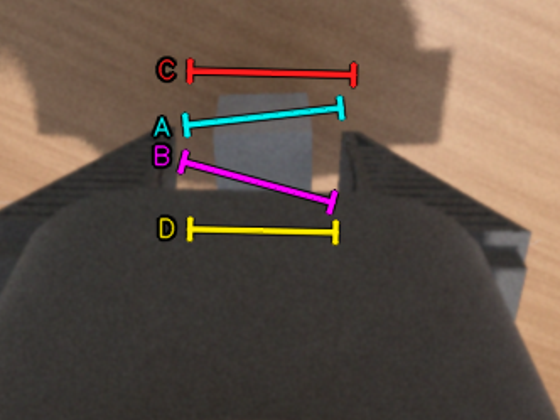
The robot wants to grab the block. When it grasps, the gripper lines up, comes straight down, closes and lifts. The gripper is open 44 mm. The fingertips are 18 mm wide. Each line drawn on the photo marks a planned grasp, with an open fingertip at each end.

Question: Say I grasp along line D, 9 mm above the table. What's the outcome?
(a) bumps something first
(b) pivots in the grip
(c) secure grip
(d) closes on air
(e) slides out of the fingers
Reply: d
